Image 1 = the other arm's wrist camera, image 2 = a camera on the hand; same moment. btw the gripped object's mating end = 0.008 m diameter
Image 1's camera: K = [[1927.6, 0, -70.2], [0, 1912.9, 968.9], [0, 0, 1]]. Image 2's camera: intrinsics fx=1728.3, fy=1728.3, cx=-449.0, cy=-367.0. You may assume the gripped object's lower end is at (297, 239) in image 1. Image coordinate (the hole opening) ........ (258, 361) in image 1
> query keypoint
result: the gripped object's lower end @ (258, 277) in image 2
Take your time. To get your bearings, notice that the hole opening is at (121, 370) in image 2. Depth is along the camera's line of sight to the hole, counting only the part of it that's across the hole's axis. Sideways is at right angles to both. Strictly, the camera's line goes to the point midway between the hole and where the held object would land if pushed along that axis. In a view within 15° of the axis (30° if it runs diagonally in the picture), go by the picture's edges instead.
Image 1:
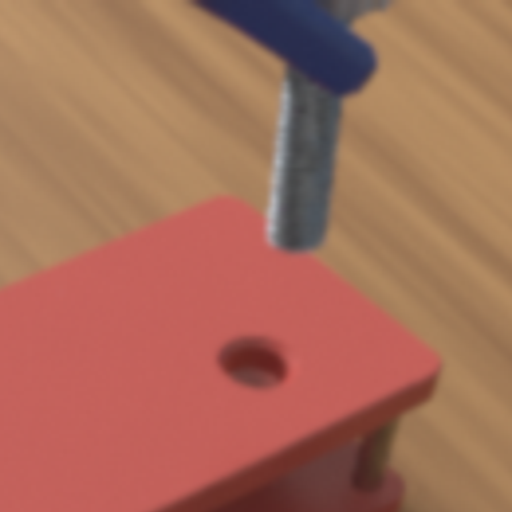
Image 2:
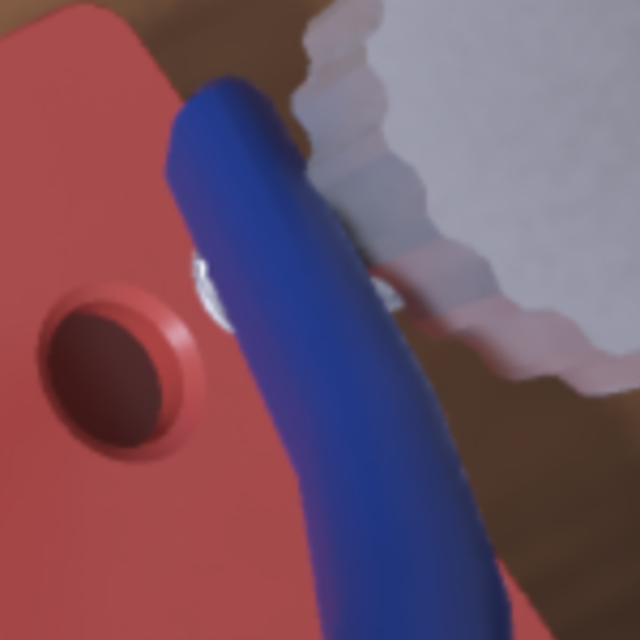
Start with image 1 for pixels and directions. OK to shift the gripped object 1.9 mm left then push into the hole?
No. Tilt the gripped object's rear end 4.9° right and 3.6° toward the camera, pivoting on its tip. Then make that move, and push it straight in.
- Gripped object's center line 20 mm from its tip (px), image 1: (313, 93)
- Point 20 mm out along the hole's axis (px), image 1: (282, 240)
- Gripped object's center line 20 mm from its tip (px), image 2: (397, 209)
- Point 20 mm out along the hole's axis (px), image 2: (239, 308)
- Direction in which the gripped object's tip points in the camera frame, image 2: [0.02, 0.49, 0.87]
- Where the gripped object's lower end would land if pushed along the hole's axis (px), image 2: (133, 345)
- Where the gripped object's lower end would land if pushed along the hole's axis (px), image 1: (270, 366)
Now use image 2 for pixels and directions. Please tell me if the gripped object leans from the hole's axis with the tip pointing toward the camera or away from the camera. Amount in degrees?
Away, 6.1°
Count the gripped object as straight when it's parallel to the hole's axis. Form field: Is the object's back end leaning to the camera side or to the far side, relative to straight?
The back end leans 6.1° to the camera side.
